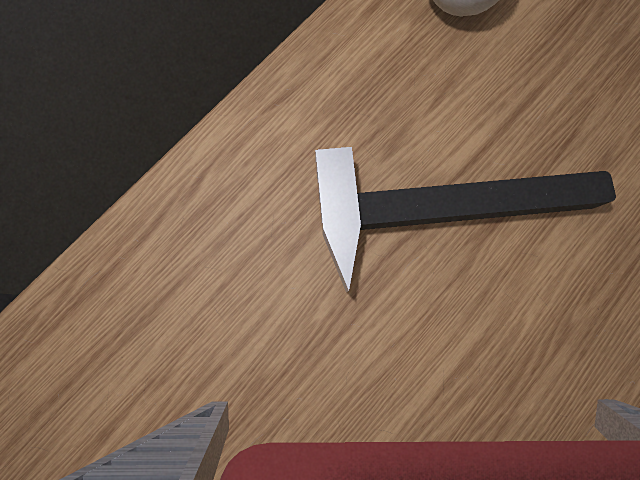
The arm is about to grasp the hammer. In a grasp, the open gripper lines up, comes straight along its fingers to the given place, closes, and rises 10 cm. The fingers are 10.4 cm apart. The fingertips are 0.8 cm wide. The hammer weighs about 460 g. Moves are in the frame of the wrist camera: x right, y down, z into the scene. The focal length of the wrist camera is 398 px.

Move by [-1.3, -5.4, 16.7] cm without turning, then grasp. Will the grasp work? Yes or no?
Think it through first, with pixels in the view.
Open fingertips: [265, 233] and [413, 232]
Their height above the table: 1.7 cm
Way in: clear.
The fingers overlap it by 1.1 cm from their tips.
Width at the pads: 2.5 cm
Once gripped, the pads press on it about 10° from head-on.
Weight: about 460 g
Center of mass: [354, 207]
The pads can hold that.
Answer: Yes

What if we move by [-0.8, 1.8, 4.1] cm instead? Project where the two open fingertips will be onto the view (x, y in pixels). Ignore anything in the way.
[233, 414] and [501, 412]

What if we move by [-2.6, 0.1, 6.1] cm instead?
[200, 356] and [439, 355]

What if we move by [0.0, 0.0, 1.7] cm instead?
[240, 391] and [560, 390]

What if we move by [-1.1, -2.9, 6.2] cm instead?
[236, 286] and [473, 285]

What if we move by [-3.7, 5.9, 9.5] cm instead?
[200, 448] and [399, 447]

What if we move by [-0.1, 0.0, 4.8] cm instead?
[254, 362] and [512, 361]
